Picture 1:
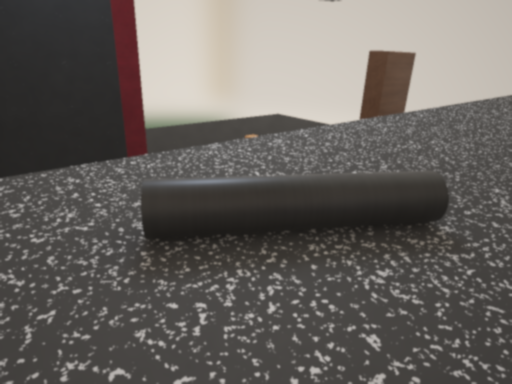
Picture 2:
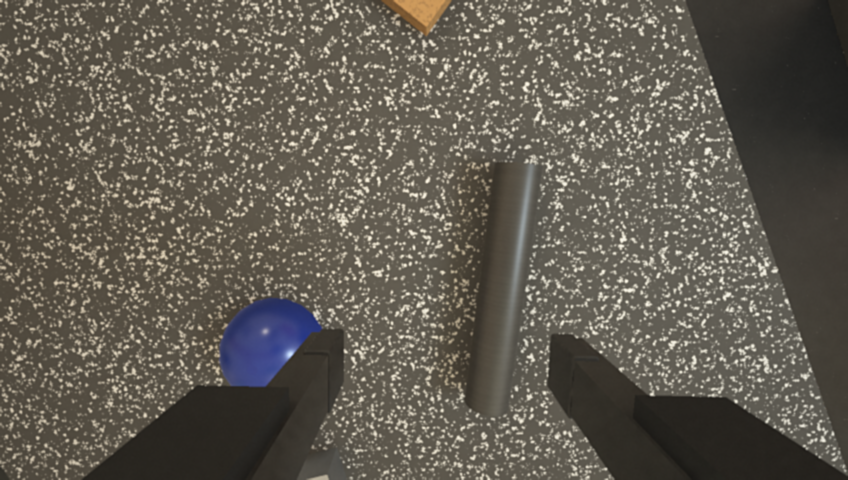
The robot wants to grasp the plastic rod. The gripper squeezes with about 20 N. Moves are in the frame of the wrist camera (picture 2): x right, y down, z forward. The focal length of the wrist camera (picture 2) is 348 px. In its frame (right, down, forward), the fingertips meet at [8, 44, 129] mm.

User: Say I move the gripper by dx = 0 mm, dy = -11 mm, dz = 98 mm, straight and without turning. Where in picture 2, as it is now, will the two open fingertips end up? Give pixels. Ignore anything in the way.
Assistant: [378, 289] and [494, 291]

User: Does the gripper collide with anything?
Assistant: Yes.

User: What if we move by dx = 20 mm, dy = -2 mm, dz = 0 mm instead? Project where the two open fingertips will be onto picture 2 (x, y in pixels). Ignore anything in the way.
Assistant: [398, 350] and [602, 355]

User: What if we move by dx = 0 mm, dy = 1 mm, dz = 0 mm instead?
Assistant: [344, 359] and [548, 363]

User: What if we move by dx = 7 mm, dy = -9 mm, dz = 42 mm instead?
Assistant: [377, 310] and [531, 313]

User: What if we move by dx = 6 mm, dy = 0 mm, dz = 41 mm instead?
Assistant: [376, 328] and [531, 331]

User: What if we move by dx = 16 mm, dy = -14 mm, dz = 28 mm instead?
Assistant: [394, 305] and [561, 308]

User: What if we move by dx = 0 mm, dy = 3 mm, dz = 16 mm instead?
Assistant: [352, 351] and [535, 355]

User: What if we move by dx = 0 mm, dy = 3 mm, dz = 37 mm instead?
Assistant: [361, 336] and [520, 340]

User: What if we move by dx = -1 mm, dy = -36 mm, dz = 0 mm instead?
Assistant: [342, 260] and [546, 264]
